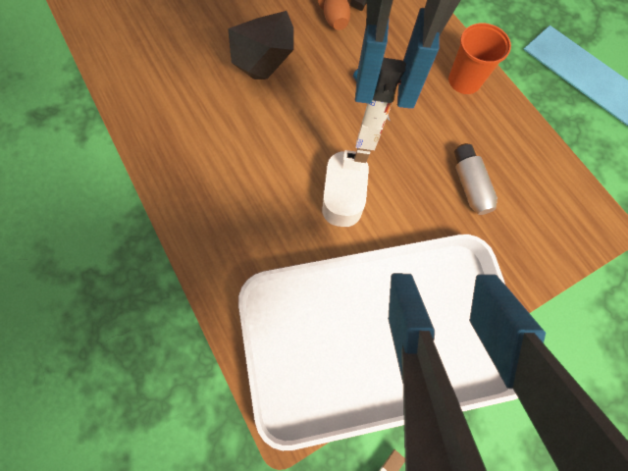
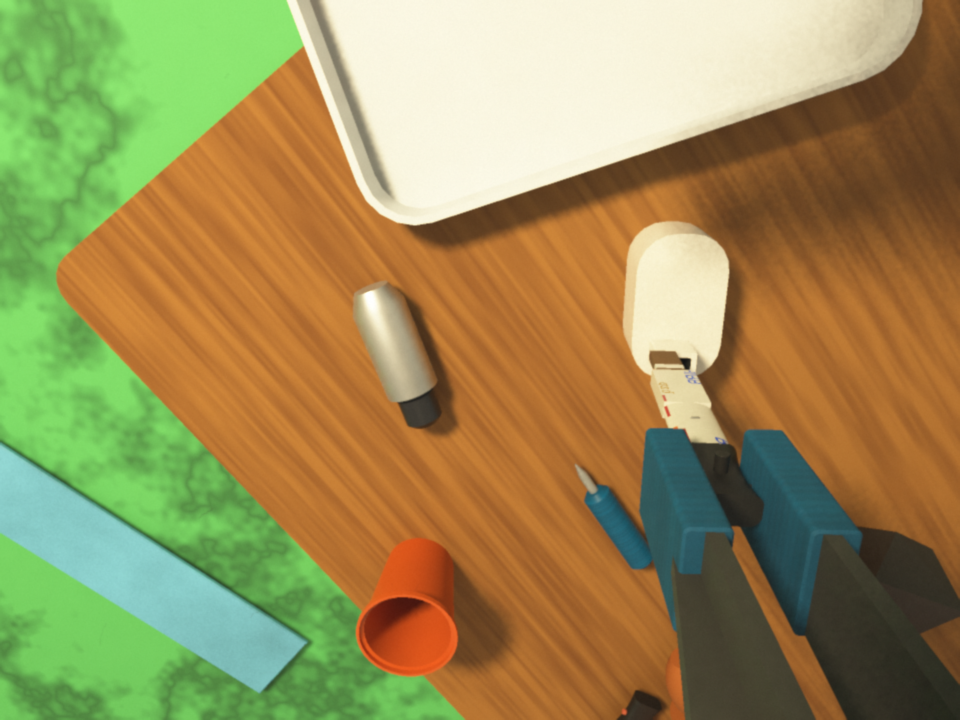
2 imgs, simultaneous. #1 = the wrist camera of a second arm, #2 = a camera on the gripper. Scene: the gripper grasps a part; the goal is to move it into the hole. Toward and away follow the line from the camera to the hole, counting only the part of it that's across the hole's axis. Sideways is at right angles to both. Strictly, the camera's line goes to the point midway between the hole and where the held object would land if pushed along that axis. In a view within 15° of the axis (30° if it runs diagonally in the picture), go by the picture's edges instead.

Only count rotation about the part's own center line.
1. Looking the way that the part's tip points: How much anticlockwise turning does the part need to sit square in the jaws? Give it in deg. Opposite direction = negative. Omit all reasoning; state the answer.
1
